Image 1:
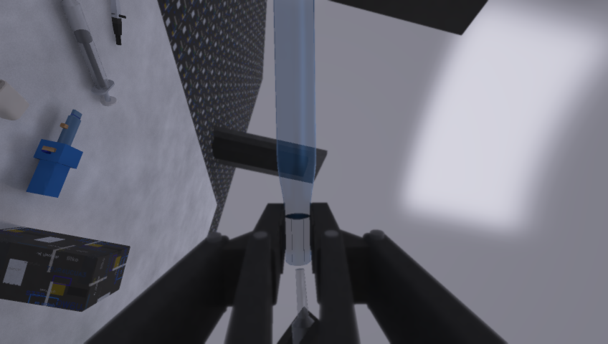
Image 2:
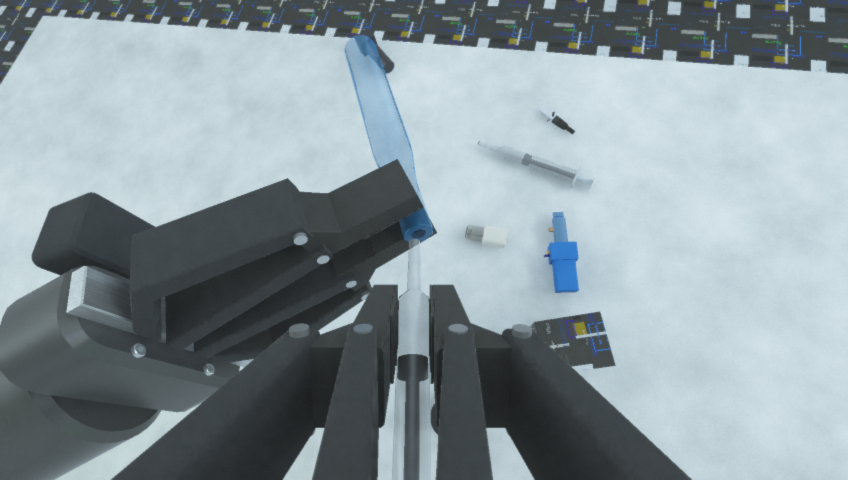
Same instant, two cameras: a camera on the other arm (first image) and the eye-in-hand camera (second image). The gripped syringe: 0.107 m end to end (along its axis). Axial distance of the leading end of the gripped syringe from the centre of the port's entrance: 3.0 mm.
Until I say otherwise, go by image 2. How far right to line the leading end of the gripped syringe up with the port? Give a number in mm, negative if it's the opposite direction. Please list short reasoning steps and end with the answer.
Tip at [414, 241], port at [418, 234]
Gap along the axis ≈ 3.0 mm
Pushed straight in, it lands at [412, 235]
Its miss has a component of 6.1 px left
Scale that way ≈ 2.62 px/mm
Offset = 6.1 / 2.62 = 2.3 mm
Answer: +2.3
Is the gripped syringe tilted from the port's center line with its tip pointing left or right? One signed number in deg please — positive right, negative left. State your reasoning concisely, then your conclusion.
Tip at [414, 241]
50 mm back along its center line: [412, 378]
If it were straight, that would be at [454, 371]
The difference has a component of 41.7 px left
At about 3.25 px/mm, that's 41.7 / 3.25 = 12.8 mm
Its tail end leans asin(12.8 / 50) = 15° that way, so its tip points right
Answer: +15
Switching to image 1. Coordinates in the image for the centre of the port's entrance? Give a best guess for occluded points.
[298, 261]
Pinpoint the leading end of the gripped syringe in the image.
[299, 269]
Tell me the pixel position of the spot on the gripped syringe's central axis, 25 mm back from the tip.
[303, 327]
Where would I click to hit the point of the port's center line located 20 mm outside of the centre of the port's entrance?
[298, 301]
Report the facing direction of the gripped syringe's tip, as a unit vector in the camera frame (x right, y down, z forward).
[-0.08, -0.98, 0.17]
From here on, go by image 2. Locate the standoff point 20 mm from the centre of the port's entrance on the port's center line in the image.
[432, 278]
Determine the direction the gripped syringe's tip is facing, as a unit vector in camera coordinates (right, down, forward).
[0.00, -0.83, 0.55]
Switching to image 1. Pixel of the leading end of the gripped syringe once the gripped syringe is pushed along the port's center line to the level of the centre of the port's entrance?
[299, 263]
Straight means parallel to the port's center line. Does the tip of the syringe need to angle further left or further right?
Further right
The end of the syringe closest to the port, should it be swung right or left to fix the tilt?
It should be swung right.
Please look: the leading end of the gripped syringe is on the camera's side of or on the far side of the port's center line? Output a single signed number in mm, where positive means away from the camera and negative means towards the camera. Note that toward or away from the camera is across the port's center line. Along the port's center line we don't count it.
-2.3
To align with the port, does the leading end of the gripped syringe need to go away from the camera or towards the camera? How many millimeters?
Away, 2.3 mm
